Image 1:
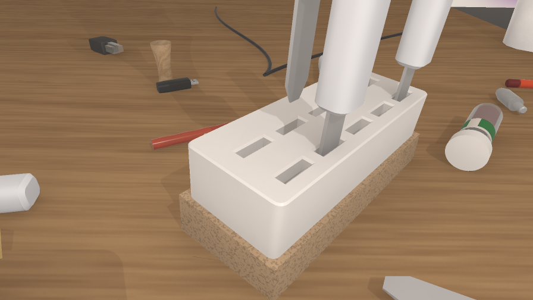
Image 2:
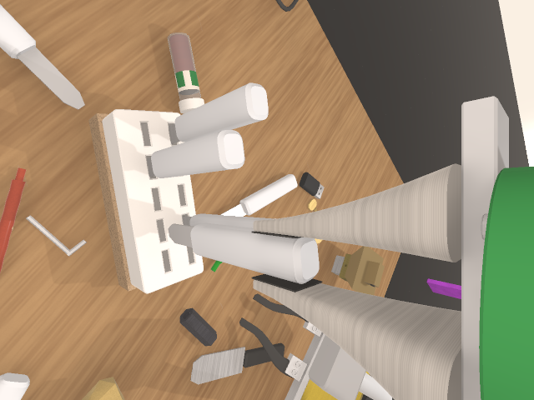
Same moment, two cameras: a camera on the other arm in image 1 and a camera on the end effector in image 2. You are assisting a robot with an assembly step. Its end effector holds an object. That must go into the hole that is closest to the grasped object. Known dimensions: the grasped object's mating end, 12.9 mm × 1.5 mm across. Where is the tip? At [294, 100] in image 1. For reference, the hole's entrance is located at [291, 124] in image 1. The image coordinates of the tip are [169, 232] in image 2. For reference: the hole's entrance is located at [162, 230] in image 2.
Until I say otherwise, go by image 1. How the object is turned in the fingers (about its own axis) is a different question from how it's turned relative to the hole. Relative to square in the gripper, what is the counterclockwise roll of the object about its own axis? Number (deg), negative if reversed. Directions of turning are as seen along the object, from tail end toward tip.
9
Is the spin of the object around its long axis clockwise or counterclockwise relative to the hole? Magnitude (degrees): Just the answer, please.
0°
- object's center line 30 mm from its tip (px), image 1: [304, 23]
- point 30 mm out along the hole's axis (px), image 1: [300, 55]
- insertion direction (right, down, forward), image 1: [-0.08, 0.81, 0.57]
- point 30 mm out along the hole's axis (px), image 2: [181, 234]
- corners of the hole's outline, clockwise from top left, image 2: [157, 220], [163, 219], [166, 240], [160, 242]
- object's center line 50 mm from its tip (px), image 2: [208, 240]
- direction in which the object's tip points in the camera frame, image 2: [-0.69, 0.00, 0.72]
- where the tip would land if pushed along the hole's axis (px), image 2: [162, 231]
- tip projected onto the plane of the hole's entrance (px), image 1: [290, 125]
